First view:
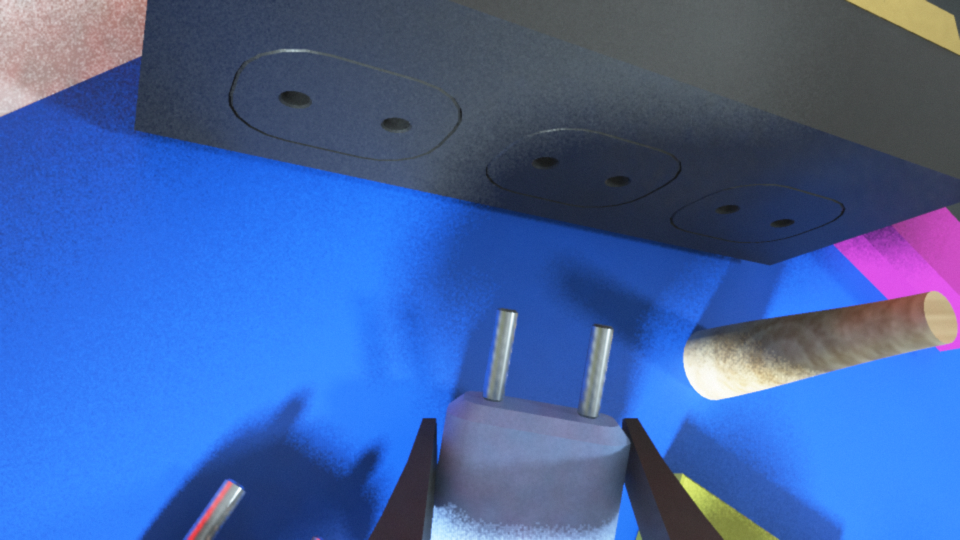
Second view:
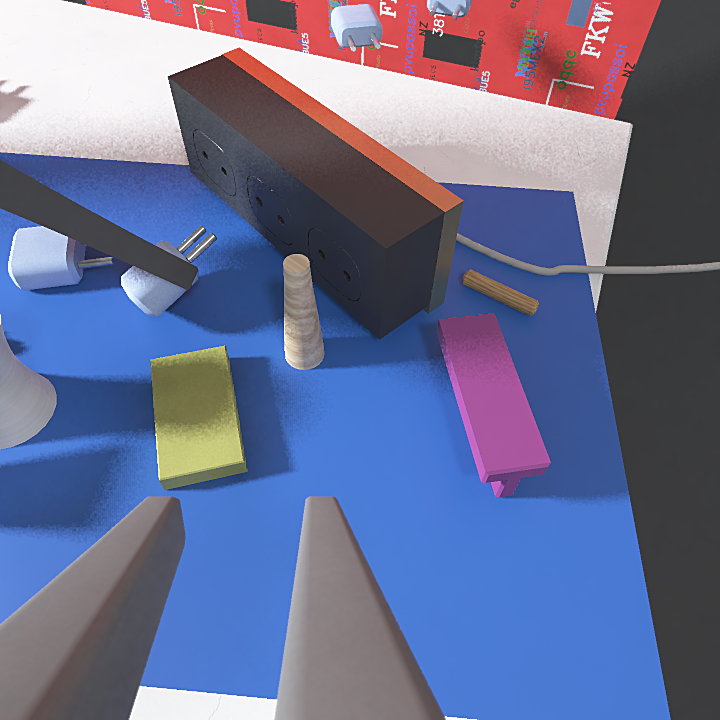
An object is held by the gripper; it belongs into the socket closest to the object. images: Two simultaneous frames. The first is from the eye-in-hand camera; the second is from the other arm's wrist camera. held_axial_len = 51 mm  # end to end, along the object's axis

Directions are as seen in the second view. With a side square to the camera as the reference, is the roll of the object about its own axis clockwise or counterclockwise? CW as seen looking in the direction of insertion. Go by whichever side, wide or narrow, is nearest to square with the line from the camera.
clockwise

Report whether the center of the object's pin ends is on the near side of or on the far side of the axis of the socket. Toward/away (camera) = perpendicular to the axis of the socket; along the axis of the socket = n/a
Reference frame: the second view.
far side

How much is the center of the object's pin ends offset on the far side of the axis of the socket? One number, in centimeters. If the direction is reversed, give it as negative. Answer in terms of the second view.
0.59

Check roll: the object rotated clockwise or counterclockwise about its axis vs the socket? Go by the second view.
counterclockwise

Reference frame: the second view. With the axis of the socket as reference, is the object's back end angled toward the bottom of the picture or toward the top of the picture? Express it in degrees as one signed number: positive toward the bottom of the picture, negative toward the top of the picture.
14

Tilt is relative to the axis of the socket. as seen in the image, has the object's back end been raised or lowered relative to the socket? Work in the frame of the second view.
it's been lowered.

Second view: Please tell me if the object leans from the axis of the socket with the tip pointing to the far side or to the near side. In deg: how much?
near side, 14°

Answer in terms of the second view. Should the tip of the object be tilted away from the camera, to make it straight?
Yes

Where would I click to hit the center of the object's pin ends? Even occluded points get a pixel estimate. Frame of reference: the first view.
[555, 316]

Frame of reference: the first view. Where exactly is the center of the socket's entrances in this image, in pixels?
[582, 172]

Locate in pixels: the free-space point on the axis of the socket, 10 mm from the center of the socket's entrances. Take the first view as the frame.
[584, 215]

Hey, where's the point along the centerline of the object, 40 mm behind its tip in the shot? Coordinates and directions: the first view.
[521, 516]

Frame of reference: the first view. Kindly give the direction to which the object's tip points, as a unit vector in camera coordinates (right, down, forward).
[0.17, -0.99, -0.01]

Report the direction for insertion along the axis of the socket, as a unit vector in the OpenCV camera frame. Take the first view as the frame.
[0.01, -0.95, 0.30]

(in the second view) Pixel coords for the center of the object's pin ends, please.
[209, 231]

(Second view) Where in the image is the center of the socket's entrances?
[270, 210]

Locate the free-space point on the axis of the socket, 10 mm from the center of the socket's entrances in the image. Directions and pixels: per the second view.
[254, 219]

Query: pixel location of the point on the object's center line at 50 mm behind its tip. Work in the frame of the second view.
[136, 298]

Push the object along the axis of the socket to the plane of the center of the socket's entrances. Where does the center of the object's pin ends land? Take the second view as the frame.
[261, 204]

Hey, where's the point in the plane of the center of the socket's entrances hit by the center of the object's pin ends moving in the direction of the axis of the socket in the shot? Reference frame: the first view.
[551, 166]

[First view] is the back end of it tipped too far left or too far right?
left

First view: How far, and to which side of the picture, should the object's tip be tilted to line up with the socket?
11° to the left
